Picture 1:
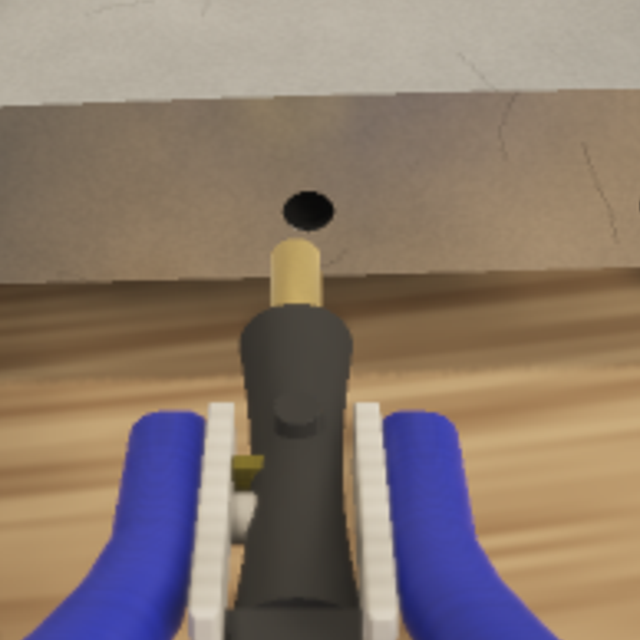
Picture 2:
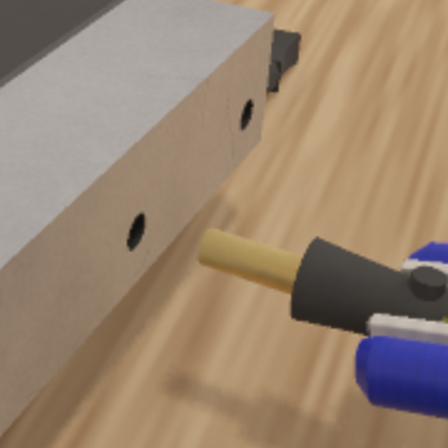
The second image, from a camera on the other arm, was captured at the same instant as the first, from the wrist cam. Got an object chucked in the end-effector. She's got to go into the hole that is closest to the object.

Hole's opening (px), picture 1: (308, 211)
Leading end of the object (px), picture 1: (295, 257)
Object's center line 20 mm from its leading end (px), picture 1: (296, 396)
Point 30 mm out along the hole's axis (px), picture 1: (313, 413)
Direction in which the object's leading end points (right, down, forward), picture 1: [0.02, -0.62, 0.79]
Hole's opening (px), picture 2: (136, 231)
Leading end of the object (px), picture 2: (205, 246)
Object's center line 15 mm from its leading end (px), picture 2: (318, 282)
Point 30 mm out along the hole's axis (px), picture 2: (355, 306)
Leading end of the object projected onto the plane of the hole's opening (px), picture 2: (132, 221)
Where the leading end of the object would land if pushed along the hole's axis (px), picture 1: (294, 193)

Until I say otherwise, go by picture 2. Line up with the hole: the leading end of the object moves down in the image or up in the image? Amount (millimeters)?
1.1 mm down

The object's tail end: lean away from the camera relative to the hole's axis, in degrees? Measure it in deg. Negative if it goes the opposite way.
-1

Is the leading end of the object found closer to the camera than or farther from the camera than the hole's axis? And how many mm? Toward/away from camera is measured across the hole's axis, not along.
2.7 mm closer
